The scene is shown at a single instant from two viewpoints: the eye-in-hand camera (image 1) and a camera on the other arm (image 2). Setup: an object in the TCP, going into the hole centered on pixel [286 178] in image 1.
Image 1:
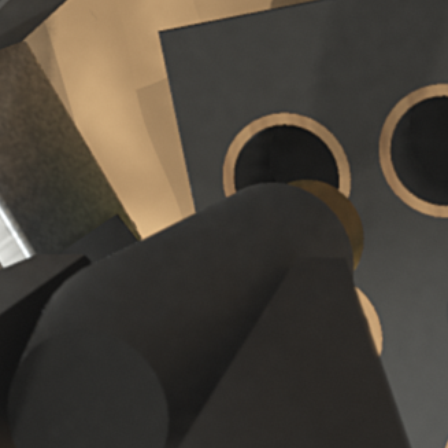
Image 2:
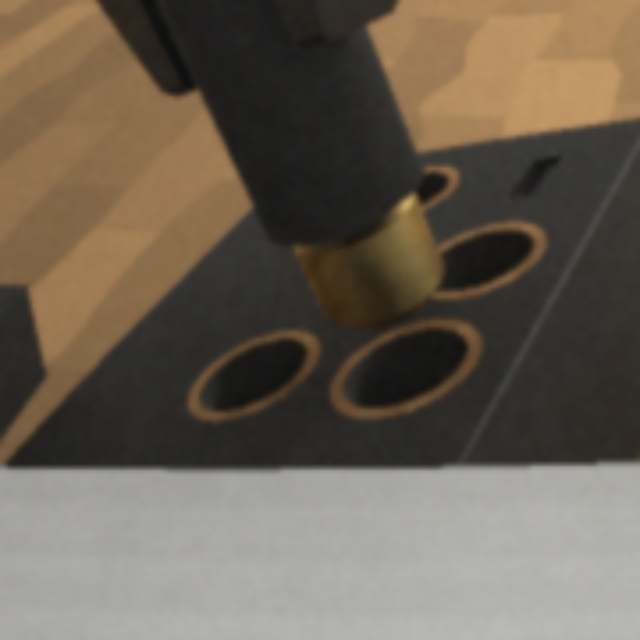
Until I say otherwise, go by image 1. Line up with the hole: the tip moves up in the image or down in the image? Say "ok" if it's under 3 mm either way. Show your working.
Tip at (313, 232), hole at (286, 178)
Gap along the axis ≈ 4.1 mm
Pushed straight in, it lands at (322, 224)
Its miss has a component of 44.7 px down in the image
Scale that way ≈ 7.29 px/mm
Offset = 44.7 / 7.29 = 6.1 mm
Answer: up
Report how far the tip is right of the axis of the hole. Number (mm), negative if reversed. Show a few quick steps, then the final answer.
Tip at (313, 232), hole at (286, 178)
Gap along the axis ≈ 4.1 mm
Pushed straight in, it lands at (322, 224)
Its miss has a component of 35.7 px right
Scale that way ≈ 7.18 px/mm
Offset = 35.7 / 7.18 = 5.0 mm
Answer: 5.0
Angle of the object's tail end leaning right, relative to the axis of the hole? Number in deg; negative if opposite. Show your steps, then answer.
Tip at (313, 232)
50 mm back along its center line: (89, 412)
If it were straight, that would be at (104, 434)
The difference has a component of 14.5 px left
At about 13.46 px/mm, that's 14.5 / 13.46 = 1.1 mm
Its tail end leans asin(1.1 / 50) = 1° that way, so its tip points right
Answer: -1
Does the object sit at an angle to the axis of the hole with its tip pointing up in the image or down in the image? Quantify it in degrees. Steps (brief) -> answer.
Tip at (313, 232)
50 mm back along its center line: (89, 412)
If it were straight, that would be at (104, 434)
The difference has a component of 21.1 px up in the image
At about 13.78 px/mm, that's 21.1 / 13.78 = 1.5 mm
Its tail end leans asin(1.5 / 50) = 2° that way, so its tip points down in the image
Answer: down, 2°
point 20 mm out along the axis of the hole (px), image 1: (227, 217)
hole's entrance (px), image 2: (405, 366)
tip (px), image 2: (390, 303)
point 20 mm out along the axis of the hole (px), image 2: (335, 209)
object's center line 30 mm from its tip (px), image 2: (287, 68)
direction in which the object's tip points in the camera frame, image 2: [0.30, 0.79, 0.53]
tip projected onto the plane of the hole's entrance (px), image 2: (402, 332)
